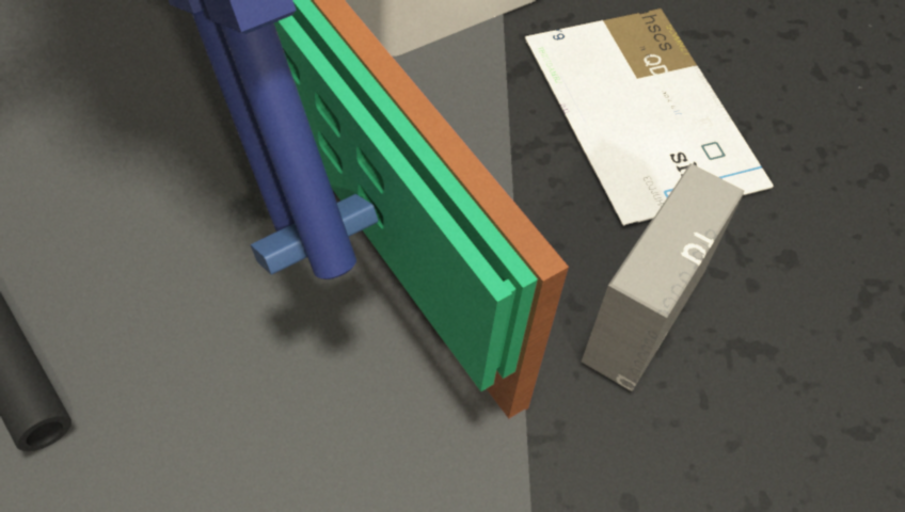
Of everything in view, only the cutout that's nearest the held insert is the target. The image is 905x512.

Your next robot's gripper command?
Twist the held insert 33° clockwise, as seen from its tail end. Then push it straight in.
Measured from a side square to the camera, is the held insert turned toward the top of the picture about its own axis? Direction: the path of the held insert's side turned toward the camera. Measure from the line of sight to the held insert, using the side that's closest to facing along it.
No
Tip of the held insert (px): (366, 208)
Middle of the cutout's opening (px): (370, 206)
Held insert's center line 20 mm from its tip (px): (298, 241)
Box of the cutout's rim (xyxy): [359, 183, 382, 228]
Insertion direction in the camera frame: [0.83, -0.44, 0.34]
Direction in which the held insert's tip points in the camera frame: [0.83, -0.44, 0.34]
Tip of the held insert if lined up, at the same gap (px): (366, 208)
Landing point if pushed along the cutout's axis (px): (370, 206)
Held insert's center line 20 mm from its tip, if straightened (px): (298, 241)
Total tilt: 0°
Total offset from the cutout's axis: 0.1 mm
